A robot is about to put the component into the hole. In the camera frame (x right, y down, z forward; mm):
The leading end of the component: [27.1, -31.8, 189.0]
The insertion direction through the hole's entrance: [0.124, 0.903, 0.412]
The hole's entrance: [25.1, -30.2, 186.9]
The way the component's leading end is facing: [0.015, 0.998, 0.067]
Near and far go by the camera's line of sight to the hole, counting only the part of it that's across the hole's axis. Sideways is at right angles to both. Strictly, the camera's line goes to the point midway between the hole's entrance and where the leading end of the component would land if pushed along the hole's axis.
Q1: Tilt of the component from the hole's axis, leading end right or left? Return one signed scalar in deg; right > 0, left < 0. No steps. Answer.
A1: -4
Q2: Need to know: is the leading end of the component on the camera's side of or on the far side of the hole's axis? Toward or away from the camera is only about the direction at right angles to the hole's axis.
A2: far side
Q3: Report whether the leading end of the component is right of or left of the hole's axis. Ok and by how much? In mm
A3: 1.7 mm right
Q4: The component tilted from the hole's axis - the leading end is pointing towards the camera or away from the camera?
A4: towards
